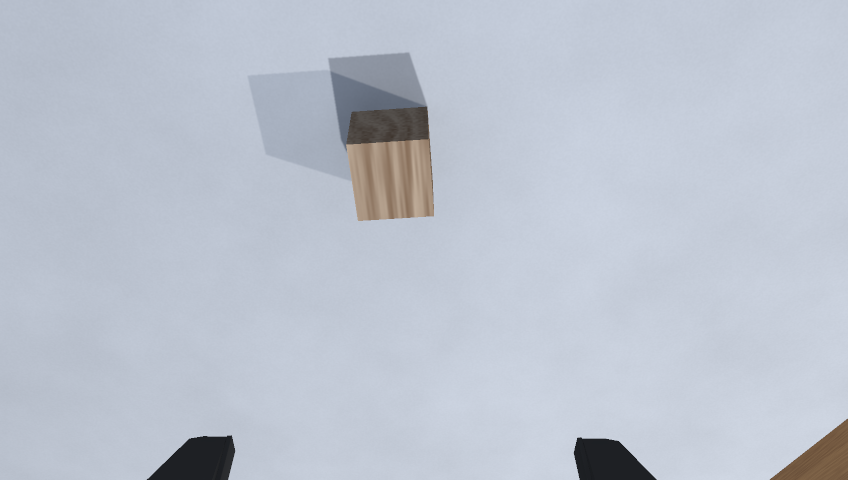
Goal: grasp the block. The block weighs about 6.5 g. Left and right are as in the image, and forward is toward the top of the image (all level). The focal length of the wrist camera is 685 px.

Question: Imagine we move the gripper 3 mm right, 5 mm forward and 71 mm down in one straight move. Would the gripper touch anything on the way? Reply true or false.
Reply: false

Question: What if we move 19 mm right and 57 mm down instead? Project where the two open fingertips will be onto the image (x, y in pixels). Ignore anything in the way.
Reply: [362, 249] and [609, 252]

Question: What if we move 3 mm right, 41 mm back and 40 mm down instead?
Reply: [302, 415] and [536, 416]

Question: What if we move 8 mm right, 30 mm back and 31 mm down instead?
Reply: [316, 411] and [568, 413]

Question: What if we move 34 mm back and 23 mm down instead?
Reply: [278, 453] and [538, 455]

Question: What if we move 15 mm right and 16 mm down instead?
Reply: [327, 372] and [634, 375]
